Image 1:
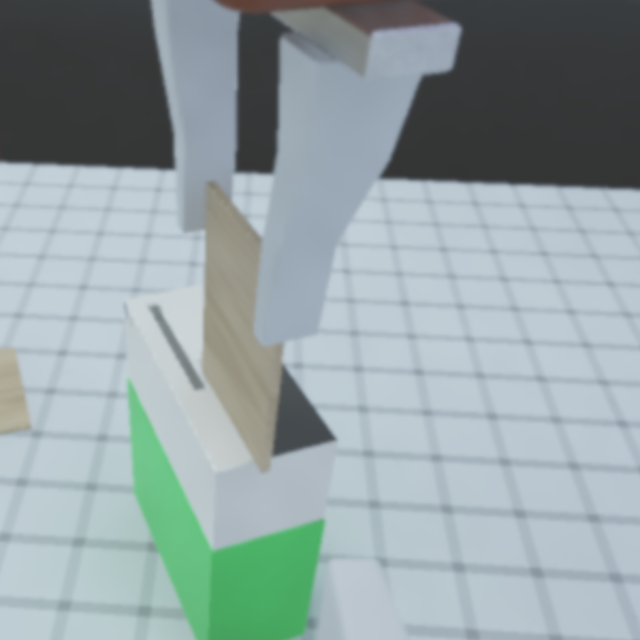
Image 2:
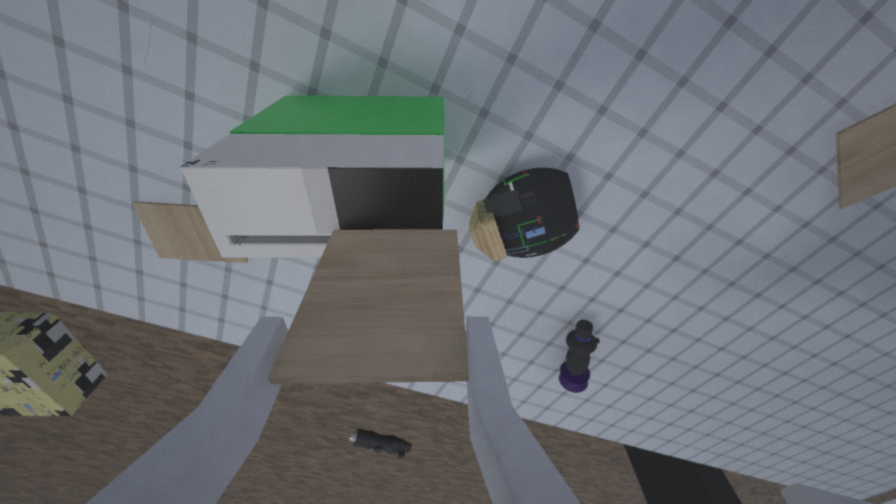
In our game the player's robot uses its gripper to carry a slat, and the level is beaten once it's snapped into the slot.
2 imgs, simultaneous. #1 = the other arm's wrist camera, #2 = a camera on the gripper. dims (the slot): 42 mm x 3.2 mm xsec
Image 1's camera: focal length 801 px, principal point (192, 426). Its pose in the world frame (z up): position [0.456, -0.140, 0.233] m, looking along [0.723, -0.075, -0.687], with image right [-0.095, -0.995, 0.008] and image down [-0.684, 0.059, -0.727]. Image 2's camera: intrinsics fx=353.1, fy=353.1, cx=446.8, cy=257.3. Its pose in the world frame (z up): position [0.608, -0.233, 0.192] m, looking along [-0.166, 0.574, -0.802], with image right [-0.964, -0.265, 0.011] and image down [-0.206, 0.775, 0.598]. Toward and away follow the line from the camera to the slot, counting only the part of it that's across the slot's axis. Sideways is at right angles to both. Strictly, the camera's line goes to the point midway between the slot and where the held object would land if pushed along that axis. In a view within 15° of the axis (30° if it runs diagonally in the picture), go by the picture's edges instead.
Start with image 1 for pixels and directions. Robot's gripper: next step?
Shift the slat 16.5 mm left and 31.7 mm to the far side. Then guide it straight in.

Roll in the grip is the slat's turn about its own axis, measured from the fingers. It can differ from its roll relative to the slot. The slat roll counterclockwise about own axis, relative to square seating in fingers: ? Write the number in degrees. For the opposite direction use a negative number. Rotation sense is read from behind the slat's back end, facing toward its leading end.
0
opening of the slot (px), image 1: (175, 343)
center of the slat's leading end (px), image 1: (233, 418)
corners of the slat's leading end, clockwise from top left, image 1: (201, 371), (209, 369), (269, 471), (261, 474)
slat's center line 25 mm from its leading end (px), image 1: (238, 342)
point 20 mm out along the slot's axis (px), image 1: (174, 285)
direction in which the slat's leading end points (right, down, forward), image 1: [-0.01, 0.72, 0.69]
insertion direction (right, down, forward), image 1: [-0.01, 0.73, 0.69]
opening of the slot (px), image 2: (292, 240)
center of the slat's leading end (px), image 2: (395, 232)
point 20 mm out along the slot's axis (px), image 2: (268, 278)
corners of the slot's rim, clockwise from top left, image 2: (228, 236), (353, 236), (354, 244), (231, 244)
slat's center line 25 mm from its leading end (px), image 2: (387, 280)
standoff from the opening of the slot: 0.4 mm
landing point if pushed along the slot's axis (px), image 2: (395, 231)
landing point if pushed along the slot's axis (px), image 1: (233, 419)
